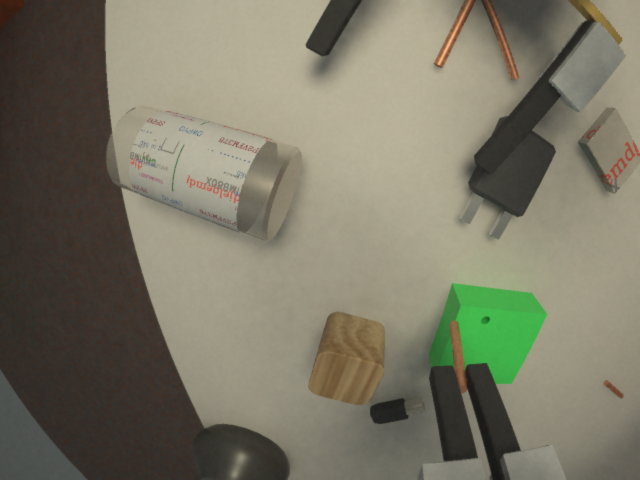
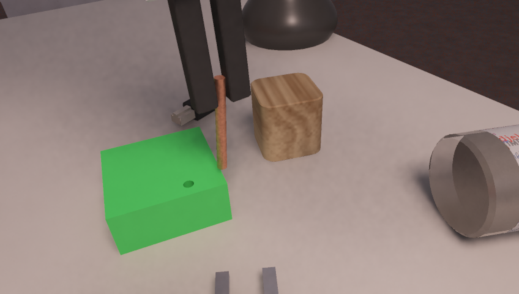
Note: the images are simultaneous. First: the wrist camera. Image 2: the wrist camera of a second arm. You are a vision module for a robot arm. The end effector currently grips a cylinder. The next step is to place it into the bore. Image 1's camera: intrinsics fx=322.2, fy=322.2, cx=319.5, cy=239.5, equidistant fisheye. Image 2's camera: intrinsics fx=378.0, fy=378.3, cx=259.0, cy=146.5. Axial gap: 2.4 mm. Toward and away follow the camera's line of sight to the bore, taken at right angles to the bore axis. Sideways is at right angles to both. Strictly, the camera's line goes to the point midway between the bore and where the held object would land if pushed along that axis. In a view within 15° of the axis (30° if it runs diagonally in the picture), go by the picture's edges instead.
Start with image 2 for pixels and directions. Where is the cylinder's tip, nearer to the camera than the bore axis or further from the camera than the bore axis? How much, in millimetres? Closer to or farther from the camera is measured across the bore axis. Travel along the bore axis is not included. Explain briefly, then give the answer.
Image 2: tip at (222, 166), bore at (188, 184)
Image 1: tip at (454, 324), bore at (485, 320)
Let g be the gap along the axis, d the offset away from image 2's camera, and s the offset to the right in image 2
s ≈ 19.4 mm
In image 2 it looks 5.1 mm out along the axis: 0.77 g + 0.64 d - 0.04 s = 5.1
In image 1 it looks -17.8 mm across the axis (right is positive): -0.73 d - 0.68 s = -17.8
Solving: g = 2.4 mm, d = 6.3 mm
Final answer: further, 6.3 mm
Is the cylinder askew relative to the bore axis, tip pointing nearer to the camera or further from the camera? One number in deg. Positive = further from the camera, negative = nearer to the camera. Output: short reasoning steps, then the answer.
If it were straight, the cylinder would be seen about 52° from end-on
It's seen about 54° from end-on
Its tail end leans 54 - 52 = 2° further from the camera, so its tip points nearer to the camera
Final answer: -2
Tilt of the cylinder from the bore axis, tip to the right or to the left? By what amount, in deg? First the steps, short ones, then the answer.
Tip at (222, 166)
50 mm back along its center line: (219, 82)
If it were straight, that would be at (210, 84)
The difference has a component of 10.3 px to the right
At about 2.11 px/mm, that's 10.3 / 2.11 = 4.9 mm
Its tail end leans asin(4.9 / 50) = 6° that way, so its tip points to the left
Final answer: left, 6°
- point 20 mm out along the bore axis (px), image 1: (494, 340)
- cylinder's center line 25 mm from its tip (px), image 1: (457, 352)
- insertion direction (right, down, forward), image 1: [0.17, -0.36, 0.92]
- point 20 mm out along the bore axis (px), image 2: (181, 154)
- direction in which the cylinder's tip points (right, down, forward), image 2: [-0.03, 0.84, 0.55]
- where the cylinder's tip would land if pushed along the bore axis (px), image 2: (222, 169)
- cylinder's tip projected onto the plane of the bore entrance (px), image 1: (453, 322)
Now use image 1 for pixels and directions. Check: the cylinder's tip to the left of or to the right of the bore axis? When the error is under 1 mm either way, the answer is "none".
left
